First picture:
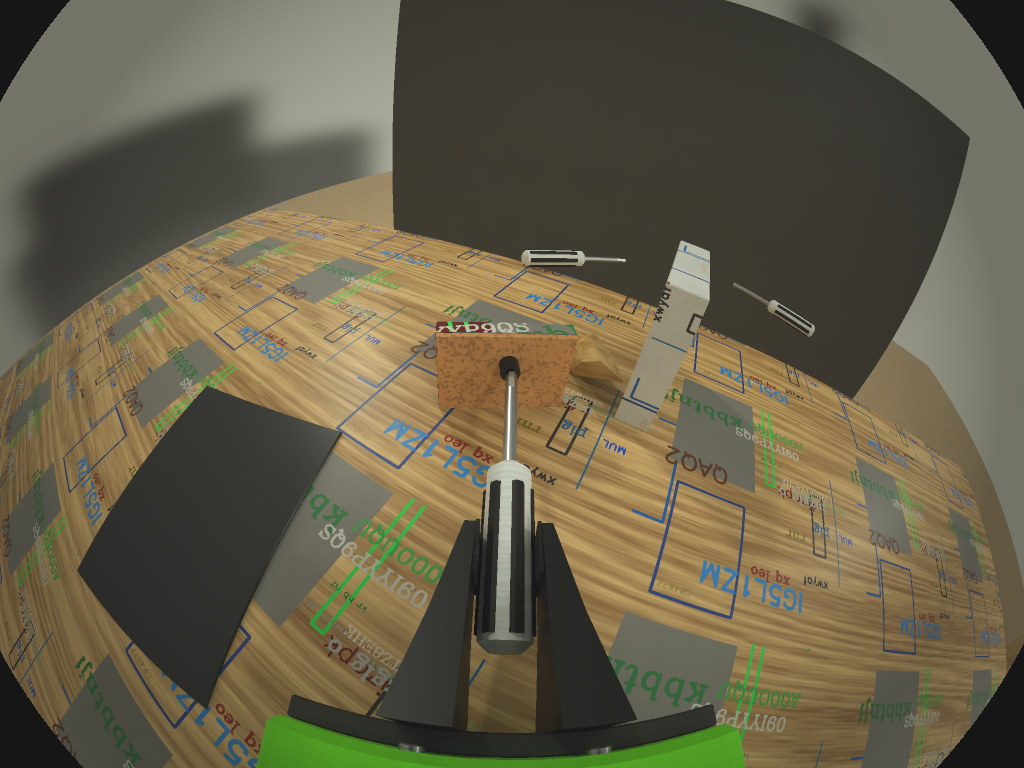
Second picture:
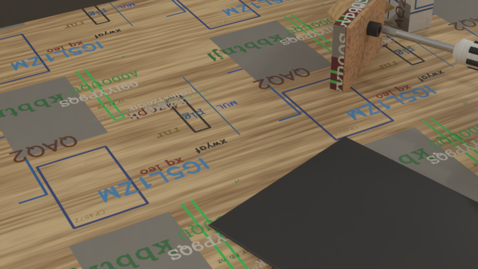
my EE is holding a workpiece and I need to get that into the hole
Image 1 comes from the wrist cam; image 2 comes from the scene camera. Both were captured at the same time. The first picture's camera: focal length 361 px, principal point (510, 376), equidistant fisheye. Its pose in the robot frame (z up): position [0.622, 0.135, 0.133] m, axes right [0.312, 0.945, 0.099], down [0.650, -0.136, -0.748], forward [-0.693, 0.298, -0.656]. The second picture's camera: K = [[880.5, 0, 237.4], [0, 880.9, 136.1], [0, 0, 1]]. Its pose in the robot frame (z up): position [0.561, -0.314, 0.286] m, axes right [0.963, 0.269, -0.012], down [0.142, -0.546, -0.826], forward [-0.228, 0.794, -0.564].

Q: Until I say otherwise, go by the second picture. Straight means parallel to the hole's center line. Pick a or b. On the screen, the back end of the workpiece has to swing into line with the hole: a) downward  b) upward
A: b

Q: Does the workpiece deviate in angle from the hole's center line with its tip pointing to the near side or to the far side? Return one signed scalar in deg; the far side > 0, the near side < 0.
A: 7

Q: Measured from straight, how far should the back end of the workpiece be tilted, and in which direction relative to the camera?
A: 7°, away from the camera

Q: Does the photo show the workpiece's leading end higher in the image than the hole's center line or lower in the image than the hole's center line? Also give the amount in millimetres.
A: higher, 1.0 mm

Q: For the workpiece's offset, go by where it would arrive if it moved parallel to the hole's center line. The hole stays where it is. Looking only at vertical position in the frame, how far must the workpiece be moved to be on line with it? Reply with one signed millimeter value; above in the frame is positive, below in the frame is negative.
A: -1.0 mm

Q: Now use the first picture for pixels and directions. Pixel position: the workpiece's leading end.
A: (511, 374)

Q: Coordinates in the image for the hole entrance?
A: (510, 373)

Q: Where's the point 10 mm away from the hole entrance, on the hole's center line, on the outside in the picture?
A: (512, 389)

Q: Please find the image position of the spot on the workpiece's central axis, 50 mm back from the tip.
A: (509, 470)

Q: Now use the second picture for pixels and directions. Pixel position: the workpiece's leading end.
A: (382, 29)

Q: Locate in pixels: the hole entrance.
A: (379, 30)

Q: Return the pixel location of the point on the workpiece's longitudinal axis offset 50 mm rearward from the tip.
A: (457, 50)

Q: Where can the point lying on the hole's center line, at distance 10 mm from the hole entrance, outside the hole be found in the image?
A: (394, 33)

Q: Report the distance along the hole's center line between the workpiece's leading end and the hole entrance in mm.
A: 1.9 mm

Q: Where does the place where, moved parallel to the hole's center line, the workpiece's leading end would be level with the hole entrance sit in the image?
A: (379, 28)

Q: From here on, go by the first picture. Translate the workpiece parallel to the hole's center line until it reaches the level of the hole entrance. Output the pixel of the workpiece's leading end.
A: (511, 371)
